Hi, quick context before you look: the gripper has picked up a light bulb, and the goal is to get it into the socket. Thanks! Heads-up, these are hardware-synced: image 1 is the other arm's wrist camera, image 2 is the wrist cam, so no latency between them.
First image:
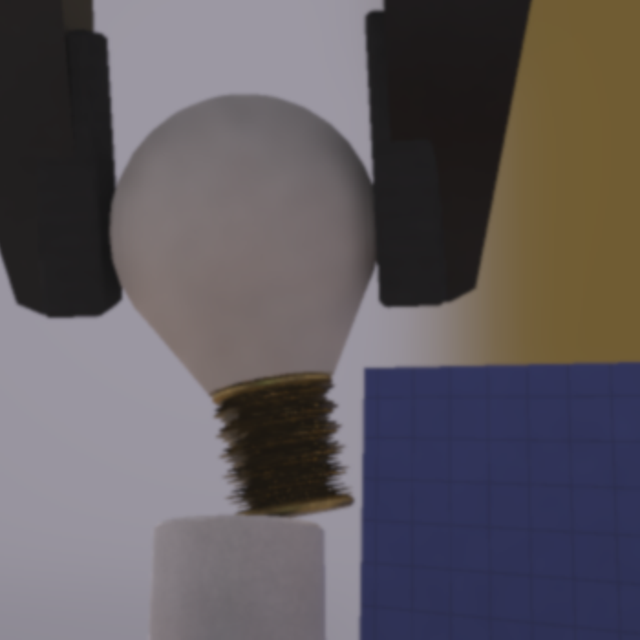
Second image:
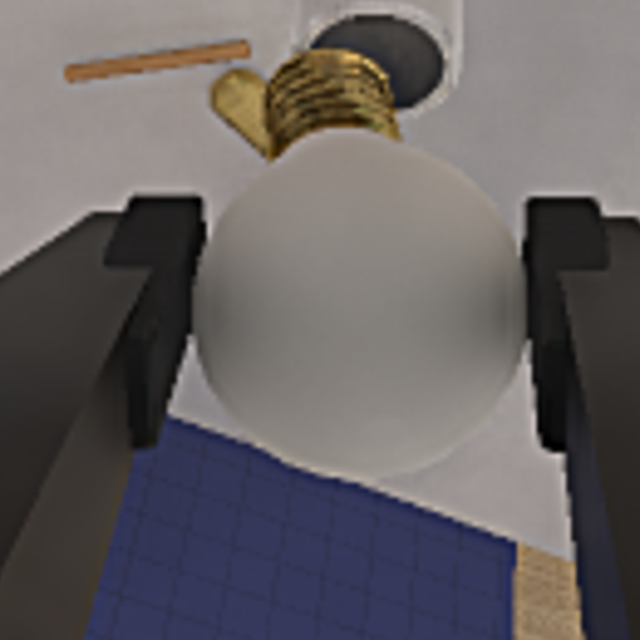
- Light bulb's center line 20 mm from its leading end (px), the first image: (257, 302)
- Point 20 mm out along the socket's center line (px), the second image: (368, 233)

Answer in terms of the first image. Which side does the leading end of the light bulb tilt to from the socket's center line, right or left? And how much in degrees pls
Right, 10 deg
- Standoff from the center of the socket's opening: 1.2 mm
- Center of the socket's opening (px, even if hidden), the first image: (239, 526)

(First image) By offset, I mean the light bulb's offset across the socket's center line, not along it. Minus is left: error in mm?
4.9 mm

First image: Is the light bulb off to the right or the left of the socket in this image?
The right
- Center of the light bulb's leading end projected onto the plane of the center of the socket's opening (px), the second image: (326, 87)

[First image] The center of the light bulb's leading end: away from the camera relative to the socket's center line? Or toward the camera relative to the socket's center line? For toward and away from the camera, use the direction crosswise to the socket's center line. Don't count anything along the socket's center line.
Away
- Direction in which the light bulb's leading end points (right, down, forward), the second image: [-0.16, -0.63, 0.76]
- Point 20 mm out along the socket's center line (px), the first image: (242, 309)

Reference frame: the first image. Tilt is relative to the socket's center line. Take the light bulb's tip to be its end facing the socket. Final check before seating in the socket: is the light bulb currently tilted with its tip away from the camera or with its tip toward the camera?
It is tilted with its tip 6° away from the camera.

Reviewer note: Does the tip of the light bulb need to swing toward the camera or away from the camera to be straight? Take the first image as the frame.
The tip needs to swing 6° toward the camera.
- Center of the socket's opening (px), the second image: (375, 65)
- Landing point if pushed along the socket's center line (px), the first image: (293, 529)
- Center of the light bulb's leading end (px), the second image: (326, 96)
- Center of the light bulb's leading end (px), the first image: (293, 515)
